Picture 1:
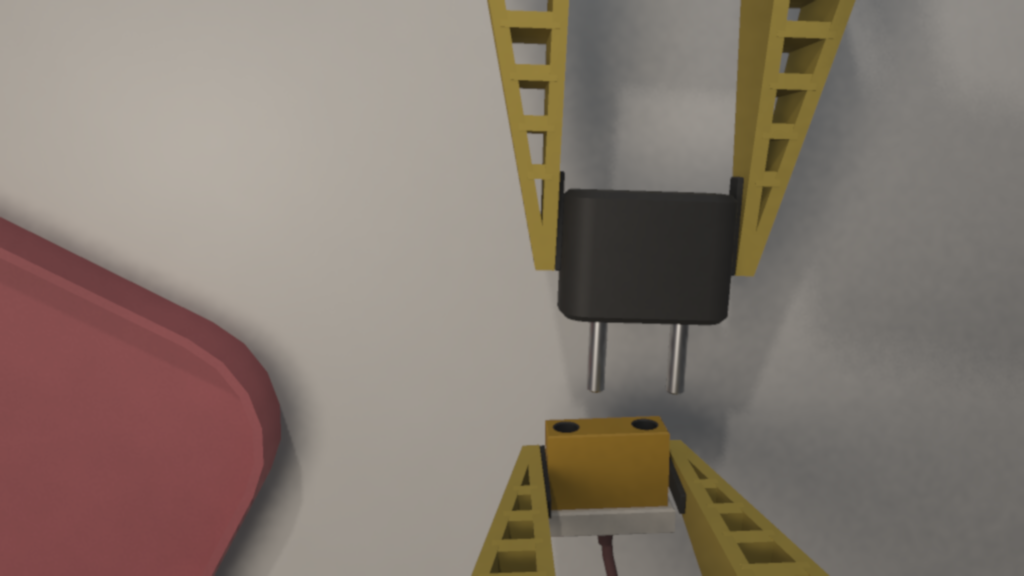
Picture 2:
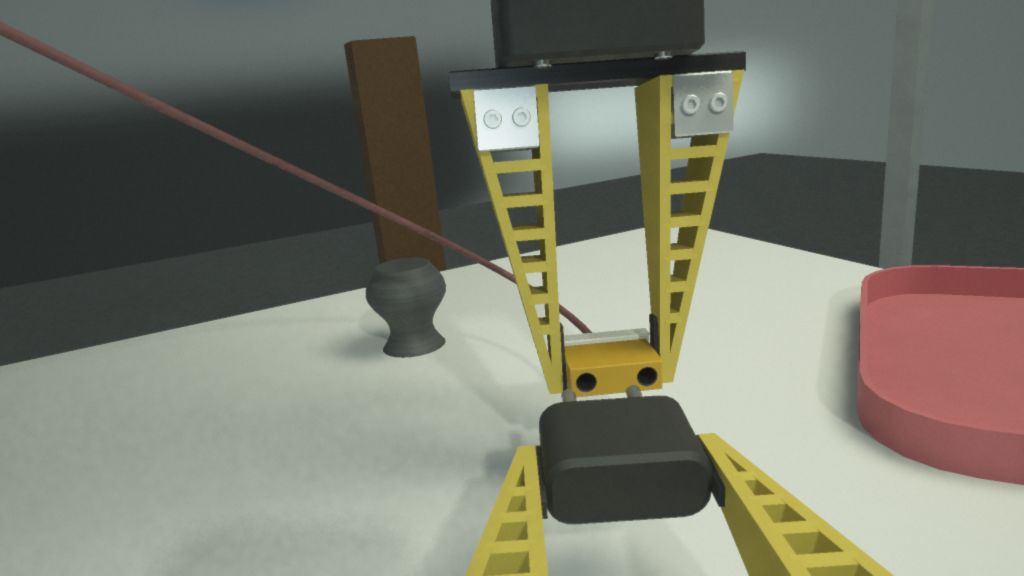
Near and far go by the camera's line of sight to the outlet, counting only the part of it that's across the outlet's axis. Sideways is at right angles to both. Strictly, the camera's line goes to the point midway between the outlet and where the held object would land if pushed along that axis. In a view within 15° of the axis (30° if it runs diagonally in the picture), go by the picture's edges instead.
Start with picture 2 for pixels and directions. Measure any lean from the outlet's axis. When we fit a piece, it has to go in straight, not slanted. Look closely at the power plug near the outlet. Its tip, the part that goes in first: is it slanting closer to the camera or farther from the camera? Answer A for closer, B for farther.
A

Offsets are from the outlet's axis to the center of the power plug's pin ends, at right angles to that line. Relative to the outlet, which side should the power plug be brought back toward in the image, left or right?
Right

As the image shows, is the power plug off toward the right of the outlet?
No

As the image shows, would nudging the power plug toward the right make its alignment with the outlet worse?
No

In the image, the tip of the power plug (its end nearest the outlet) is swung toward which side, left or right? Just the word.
right

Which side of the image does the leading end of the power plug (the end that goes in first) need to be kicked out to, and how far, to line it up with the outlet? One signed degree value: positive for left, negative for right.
5°

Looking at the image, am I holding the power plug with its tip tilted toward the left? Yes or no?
No
